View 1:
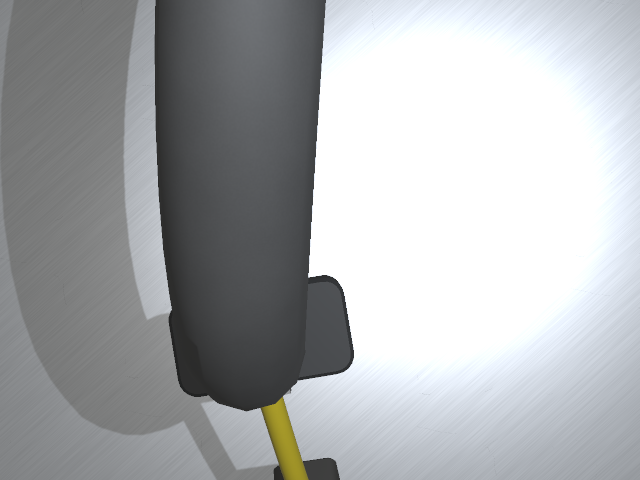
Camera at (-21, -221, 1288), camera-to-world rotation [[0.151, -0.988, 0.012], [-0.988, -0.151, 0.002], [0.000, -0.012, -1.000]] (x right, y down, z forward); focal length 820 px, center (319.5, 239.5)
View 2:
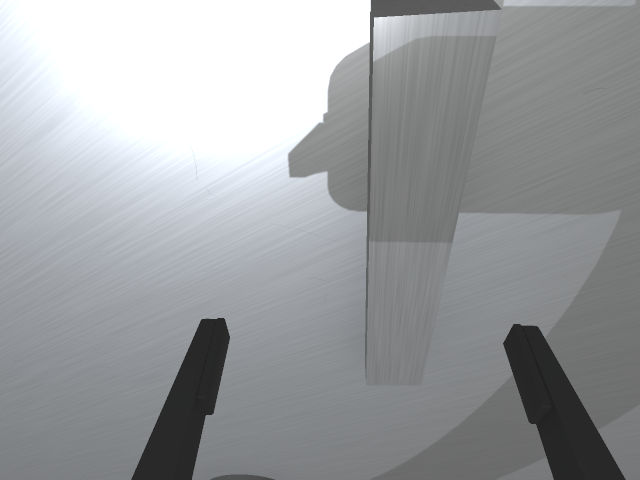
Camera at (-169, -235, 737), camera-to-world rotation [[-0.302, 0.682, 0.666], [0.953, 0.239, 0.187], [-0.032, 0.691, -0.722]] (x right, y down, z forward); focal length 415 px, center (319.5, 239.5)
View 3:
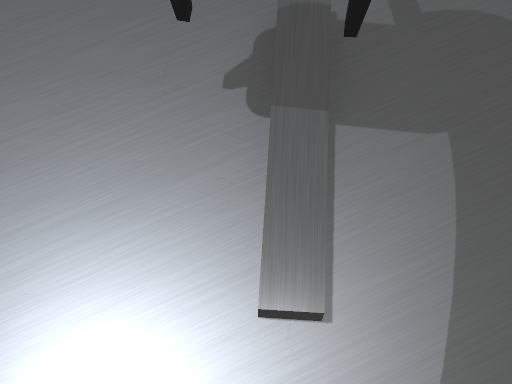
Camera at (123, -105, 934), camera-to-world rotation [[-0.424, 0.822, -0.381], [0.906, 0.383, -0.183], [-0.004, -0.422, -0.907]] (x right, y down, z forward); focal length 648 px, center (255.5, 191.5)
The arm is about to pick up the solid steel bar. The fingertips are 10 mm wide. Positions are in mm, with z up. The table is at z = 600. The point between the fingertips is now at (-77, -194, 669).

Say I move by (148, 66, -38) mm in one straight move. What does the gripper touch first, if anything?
Nothing

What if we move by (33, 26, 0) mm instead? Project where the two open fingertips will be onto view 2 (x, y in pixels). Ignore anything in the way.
(287, 393) and (515, 399)

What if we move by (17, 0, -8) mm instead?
(224, 335) and (468, 341)
